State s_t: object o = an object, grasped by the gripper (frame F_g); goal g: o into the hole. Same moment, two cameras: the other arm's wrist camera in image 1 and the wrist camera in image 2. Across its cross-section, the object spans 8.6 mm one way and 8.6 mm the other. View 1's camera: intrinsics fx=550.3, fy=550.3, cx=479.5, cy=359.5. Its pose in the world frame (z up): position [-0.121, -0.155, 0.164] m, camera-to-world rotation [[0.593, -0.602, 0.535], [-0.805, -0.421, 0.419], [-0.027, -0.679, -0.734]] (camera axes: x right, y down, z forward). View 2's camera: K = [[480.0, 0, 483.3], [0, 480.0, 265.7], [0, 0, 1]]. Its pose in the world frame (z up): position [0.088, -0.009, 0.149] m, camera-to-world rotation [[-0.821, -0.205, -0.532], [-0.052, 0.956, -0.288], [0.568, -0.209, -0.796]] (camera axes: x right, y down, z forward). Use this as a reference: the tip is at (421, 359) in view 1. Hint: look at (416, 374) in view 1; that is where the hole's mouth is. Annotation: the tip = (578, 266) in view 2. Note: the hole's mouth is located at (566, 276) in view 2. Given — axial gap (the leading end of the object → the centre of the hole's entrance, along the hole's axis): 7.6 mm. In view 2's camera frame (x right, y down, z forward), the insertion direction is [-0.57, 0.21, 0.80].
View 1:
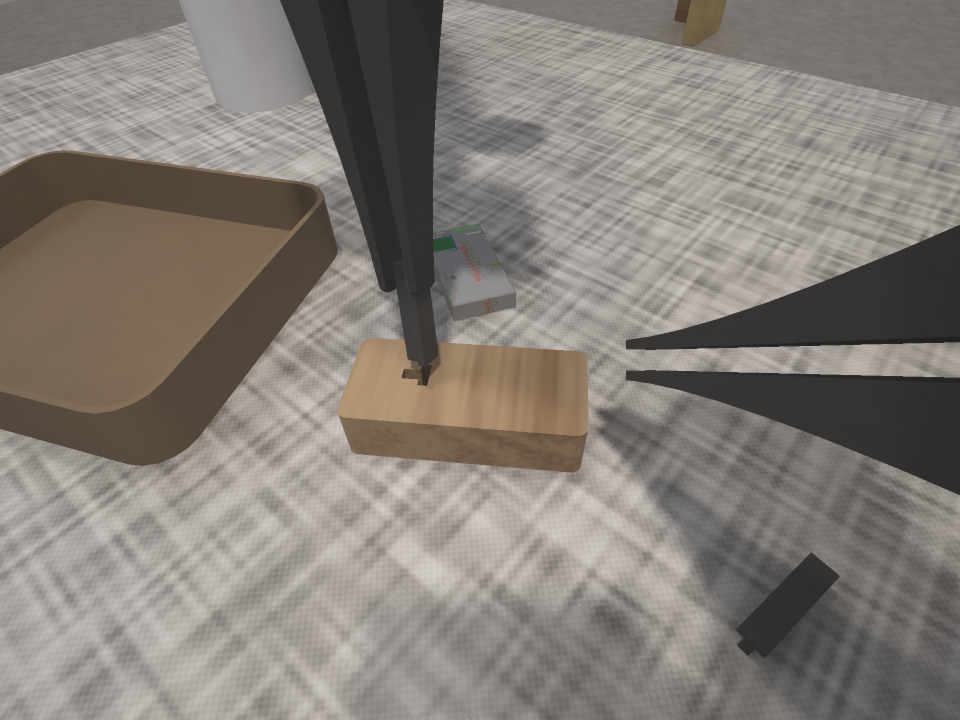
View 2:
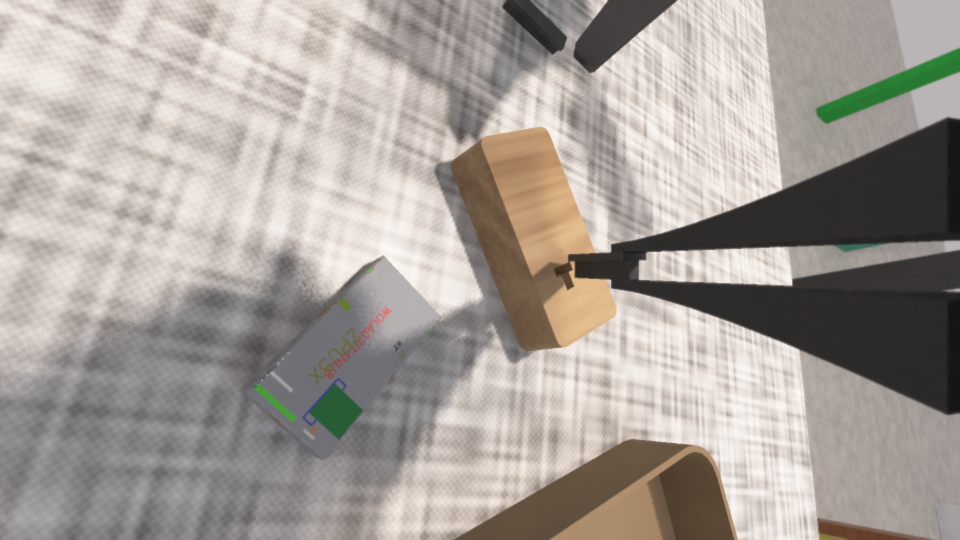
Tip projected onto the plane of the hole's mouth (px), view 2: (563, 270)
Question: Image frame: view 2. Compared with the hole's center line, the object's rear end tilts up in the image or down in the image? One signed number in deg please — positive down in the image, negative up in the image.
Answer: 8
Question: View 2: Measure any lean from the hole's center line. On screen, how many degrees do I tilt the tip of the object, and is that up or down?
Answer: 8°, down
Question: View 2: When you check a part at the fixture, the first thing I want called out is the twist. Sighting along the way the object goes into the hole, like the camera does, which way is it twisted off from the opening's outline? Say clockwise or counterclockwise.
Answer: clockwise
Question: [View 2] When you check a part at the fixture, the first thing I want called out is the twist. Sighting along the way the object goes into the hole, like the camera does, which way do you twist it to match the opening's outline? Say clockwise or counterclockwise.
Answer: counterclockwise
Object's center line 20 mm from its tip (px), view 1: (413, 303)
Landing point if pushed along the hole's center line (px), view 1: (423, 374)
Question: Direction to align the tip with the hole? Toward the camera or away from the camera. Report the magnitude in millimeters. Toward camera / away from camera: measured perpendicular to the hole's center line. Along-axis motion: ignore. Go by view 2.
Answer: Away, 0.4 mm
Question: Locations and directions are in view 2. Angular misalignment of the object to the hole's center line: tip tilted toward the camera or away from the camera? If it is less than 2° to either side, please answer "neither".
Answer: Away
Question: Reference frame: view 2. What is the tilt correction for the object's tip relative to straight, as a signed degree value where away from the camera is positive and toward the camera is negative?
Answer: -20°
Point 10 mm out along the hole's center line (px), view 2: (585, 271)
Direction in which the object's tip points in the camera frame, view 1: [0.08, 0.89, 0.44]
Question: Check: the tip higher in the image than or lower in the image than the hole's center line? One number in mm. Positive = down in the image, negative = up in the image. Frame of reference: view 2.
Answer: -2.6
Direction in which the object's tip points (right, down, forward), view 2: [-0.31, 0.00, 0.95]
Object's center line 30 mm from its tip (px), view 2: (627, 266)
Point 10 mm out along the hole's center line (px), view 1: (412, 354)
